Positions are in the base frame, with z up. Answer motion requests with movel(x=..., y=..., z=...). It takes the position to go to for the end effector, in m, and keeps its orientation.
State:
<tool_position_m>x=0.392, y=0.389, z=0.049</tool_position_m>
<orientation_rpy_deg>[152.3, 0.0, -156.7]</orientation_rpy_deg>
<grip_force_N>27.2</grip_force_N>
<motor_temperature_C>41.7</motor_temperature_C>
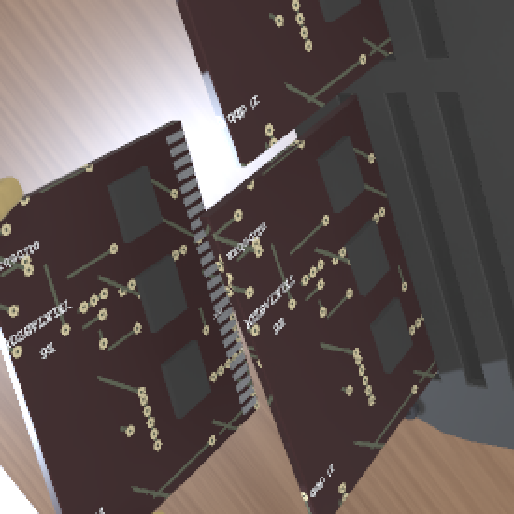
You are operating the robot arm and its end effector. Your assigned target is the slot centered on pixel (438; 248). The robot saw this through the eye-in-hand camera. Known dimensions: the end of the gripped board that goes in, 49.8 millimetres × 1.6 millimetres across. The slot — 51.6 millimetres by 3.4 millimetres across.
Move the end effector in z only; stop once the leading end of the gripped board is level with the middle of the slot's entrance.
movel(x=0.392, y=0.389, z=0.037)
